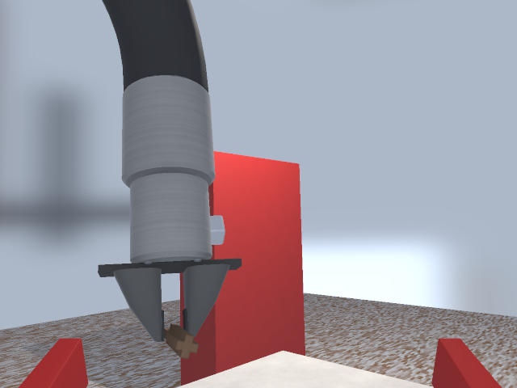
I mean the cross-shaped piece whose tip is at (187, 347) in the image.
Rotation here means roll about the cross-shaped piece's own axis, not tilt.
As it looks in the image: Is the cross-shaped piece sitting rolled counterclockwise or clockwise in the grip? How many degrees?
clockwise, 16°

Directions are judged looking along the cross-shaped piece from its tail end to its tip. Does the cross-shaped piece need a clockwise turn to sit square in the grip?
yes
